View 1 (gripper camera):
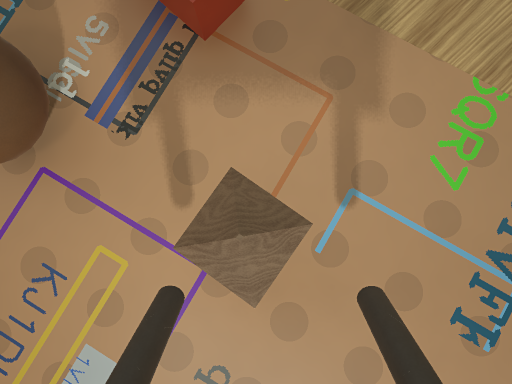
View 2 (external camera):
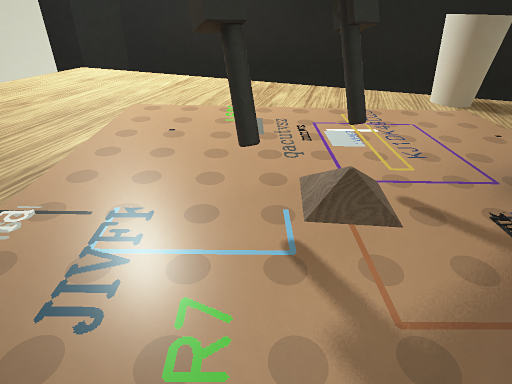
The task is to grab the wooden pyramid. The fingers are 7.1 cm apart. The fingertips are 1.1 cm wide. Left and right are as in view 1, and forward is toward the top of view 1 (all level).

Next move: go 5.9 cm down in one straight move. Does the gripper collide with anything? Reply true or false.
true
